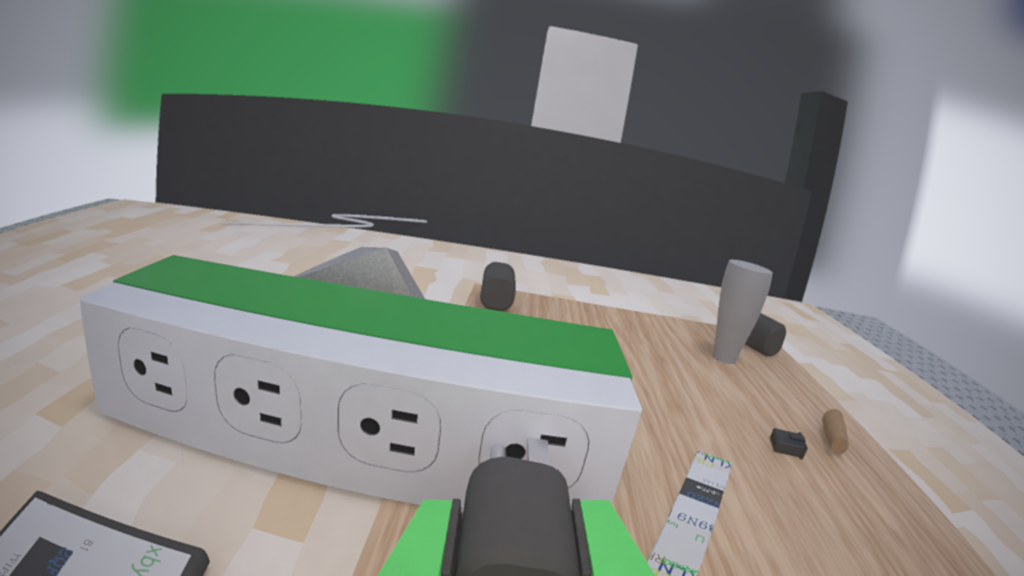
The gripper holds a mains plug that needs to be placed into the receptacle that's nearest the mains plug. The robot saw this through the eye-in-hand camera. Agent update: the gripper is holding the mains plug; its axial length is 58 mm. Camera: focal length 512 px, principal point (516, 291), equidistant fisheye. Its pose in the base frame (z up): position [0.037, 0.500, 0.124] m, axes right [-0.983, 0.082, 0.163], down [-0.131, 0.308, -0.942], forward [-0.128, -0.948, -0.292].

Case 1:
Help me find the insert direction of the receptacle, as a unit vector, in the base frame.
[-0.10, -0.99, 0.00]
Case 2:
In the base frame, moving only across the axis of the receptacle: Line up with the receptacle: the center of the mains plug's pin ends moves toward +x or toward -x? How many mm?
5.4 mm -x
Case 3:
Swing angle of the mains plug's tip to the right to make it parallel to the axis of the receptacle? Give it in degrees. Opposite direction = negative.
1.2
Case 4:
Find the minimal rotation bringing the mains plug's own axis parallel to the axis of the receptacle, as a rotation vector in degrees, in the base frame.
[-1, 0, -1]
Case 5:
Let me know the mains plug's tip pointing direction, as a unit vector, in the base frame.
[-0.09, -1.00, -0.01]
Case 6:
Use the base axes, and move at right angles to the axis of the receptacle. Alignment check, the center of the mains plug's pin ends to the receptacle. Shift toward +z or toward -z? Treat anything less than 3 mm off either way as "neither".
neither
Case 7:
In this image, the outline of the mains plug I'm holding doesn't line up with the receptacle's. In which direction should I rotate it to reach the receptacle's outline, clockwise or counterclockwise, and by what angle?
Counterclockwise, 4.3°.
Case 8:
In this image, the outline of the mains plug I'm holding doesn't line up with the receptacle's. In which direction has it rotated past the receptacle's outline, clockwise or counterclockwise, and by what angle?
Clockwise, 4.3°.
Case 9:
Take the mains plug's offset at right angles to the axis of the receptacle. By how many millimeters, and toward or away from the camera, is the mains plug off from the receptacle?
0.9 mm toward the camera.
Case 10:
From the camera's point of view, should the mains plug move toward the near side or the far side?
Toward the far side.
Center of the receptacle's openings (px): (533, 454)
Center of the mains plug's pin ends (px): (516, 453)
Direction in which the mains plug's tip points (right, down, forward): [0.00, -0.29, 0.96]
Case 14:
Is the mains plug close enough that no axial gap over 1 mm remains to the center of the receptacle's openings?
Yes
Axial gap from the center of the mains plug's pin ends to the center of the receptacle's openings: 0.4 mm
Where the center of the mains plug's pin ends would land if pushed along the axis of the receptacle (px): (516, 452)
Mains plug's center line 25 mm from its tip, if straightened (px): (514, 504)
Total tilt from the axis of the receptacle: 1.2°
